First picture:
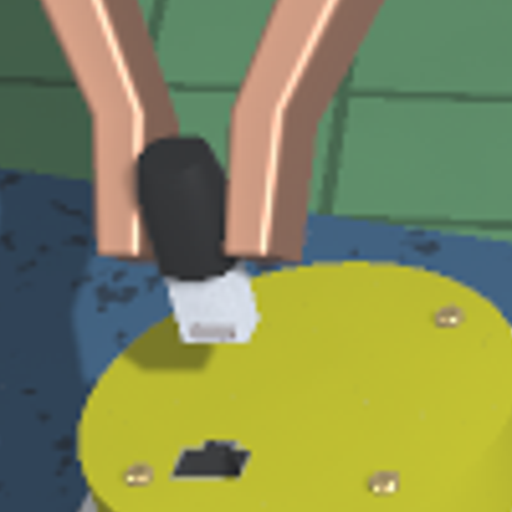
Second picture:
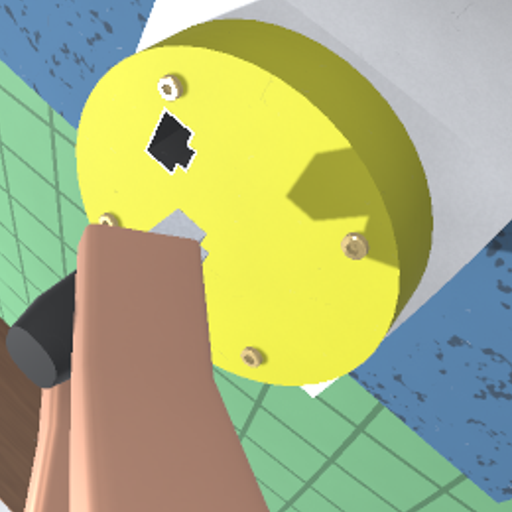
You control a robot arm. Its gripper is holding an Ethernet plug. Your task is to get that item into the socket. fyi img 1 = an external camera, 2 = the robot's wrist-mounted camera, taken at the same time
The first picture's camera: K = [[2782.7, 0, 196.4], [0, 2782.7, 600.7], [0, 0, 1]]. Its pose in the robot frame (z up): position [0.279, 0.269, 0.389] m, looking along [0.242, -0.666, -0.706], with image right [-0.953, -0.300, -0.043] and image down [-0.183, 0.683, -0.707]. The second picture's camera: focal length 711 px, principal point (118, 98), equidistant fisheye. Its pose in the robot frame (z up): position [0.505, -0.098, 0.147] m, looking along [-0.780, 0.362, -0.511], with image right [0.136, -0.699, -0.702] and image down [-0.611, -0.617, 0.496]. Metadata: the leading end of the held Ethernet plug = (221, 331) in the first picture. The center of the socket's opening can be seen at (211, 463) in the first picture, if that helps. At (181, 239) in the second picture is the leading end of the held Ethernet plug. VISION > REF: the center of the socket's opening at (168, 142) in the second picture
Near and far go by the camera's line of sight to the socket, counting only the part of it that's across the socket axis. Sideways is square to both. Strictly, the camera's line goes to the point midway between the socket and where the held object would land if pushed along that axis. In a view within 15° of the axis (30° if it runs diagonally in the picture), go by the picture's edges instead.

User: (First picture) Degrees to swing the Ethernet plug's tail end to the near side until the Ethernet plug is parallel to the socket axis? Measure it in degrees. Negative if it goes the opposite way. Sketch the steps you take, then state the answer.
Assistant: Leading end at (221, 331)
30 mm back along its center line: (180, 184)
If it were straight, that would be at (180, 184)
The difference has a component of 0.0 px to the near side
At about 3.31 px/mm, that's 0.0 / 3.31 = 0.0 mm
Its tail end leans asin(0.0 / 30) = 0° that way
=> 0
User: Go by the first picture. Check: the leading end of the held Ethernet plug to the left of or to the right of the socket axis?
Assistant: right
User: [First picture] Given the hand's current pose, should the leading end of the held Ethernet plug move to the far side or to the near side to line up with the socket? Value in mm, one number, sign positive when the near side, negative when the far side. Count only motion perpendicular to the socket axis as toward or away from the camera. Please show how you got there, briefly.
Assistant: The first picture: leading end at (221, 331), socket at (211, 463)
The second picture: leading end at (181, 239), socket at (168, 142)
Let g be the gap along the axis, d the offset away from the first picture's camera, and s the offset to the right in the first picture
s ≈ 7.8 mm
In the first picture it looks 20.9 mm out along the axis: 0.79 g + 0.61 d - 0.01 s = 20.9
In the second picture it looks 7.5 mm out along the axis: 0.74 g - 0.51 d + 0.44 s = 7.5
Solving: g = 15.4 mm, d = 14.4 mm
=> 14.4
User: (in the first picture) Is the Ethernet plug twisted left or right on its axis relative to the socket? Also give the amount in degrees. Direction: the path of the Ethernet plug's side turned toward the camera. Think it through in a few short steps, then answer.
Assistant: Across its leading end, its midline runs from (189, 331) to (253, 331)
Matched to the socket, that would run from (189, 331) to (253, 331)
So it's rolled about 0°
=> 0°
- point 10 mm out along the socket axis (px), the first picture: (197, 417)
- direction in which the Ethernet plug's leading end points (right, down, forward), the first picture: [0.22, 0.73, 0.65]
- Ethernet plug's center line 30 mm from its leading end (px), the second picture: (59, 336)
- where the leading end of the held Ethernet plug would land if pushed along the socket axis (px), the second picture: (231, 198)
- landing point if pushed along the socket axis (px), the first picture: (240, 401)
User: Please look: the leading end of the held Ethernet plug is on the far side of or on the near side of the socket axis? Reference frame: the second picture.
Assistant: near side
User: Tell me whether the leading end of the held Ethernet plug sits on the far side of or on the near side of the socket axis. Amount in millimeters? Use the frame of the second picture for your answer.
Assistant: near side, 4.6 mm
